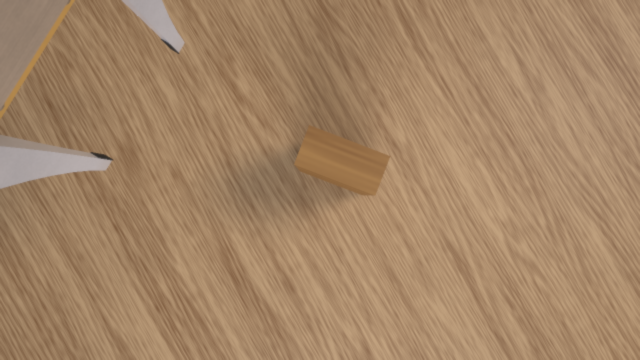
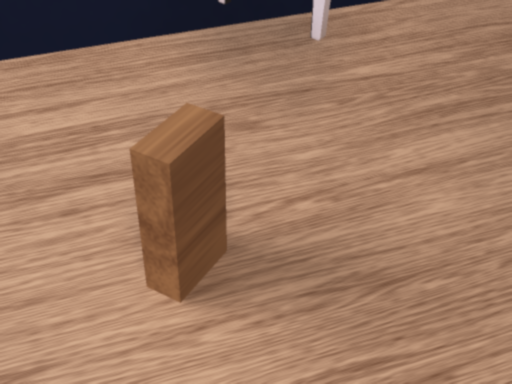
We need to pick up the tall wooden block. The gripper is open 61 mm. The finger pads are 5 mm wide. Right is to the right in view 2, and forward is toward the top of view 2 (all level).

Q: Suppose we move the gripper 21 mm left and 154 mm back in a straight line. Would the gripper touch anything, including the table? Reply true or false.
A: false
